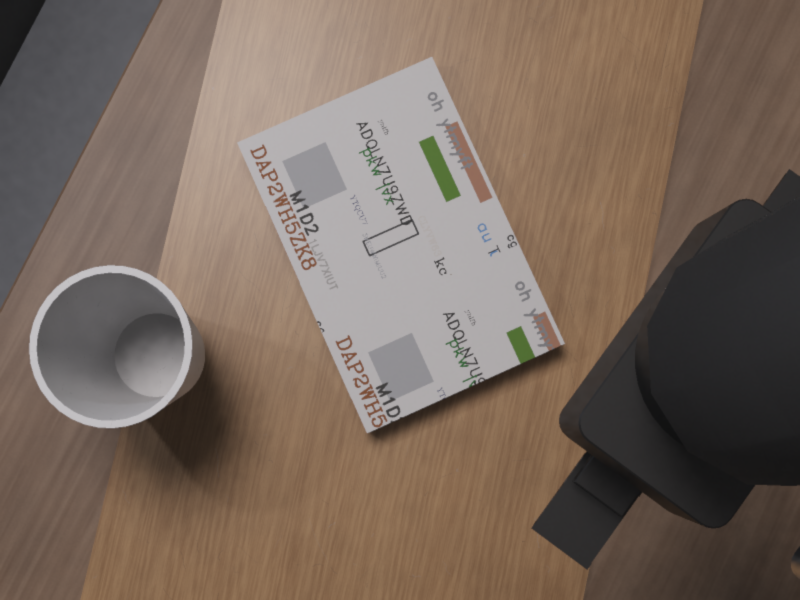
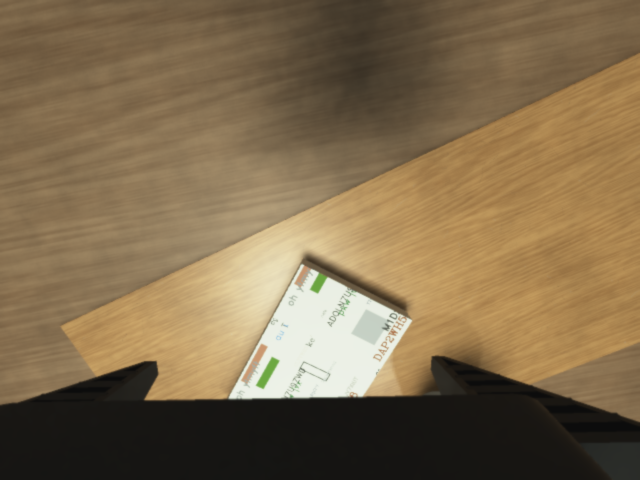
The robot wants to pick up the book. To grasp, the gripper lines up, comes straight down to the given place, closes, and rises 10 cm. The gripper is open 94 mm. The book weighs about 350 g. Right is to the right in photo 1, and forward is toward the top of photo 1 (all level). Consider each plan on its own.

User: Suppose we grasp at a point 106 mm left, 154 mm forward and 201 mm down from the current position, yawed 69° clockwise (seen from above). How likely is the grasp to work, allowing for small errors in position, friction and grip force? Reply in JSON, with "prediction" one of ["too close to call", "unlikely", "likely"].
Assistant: {"prediction": "unlikely"}

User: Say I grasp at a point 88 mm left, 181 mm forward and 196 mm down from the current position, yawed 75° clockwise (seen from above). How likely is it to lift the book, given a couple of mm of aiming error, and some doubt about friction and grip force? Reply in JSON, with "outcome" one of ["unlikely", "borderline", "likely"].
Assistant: {"outcome": "unlikely"}

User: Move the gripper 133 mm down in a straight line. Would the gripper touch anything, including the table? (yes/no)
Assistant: no
